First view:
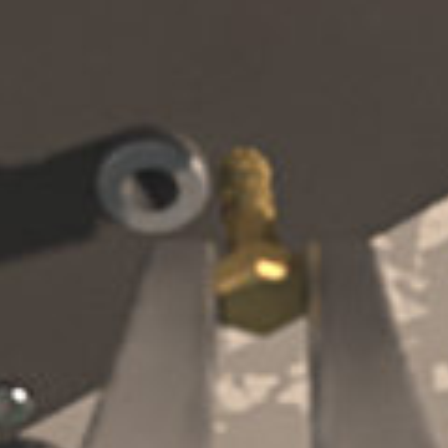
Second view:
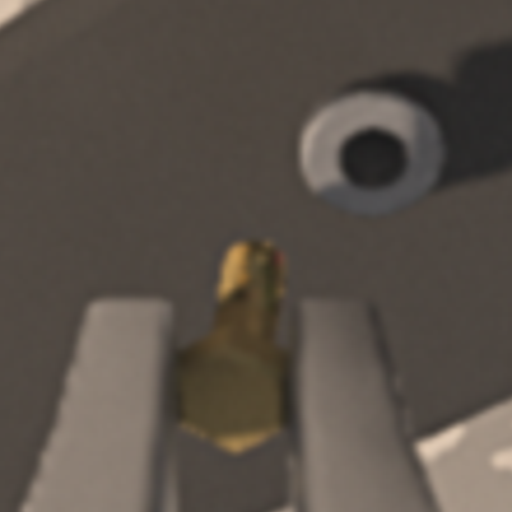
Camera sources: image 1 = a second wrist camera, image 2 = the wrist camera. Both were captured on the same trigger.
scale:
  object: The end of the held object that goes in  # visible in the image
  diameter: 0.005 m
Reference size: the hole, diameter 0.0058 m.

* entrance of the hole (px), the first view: (152, 190)
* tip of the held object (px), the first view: (241, 168)
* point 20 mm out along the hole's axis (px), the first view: (146, 317)
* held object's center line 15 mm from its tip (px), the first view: (257, 271)
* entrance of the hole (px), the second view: (373, 158)
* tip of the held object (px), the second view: (257, 265)
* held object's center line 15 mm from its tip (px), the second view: (236, 368)
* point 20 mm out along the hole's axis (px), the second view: (382, 297)
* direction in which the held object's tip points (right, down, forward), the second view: [0.11, -0.50, 0.86]
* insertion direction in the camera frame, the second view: [0.04, -0.55, 0.84]
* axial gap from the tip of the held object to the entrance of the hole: 6.0 mm
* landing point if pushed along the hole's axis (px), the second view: (259, 226)
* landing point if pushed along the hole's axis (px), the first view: (239, 135)
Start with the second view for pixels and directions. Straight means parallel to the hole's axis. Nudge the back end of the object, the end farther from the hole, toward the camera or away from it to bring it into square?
Away from it
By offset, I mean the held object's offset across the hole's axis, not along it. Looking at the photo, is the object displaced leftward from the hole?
Yes
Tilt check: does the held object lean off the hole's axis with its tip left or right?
right
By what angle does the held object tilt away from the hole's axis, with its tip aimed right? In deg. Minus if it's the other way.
4
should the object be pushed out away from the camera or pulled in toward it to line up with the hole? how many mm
pulled in toward the camera, 6.2 mm
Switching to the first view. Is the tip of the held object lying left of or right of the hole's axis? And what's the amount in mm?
right, 8.8 mm
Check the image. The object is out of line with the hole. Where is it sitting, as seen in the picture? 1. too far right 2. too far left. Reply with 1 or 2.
1
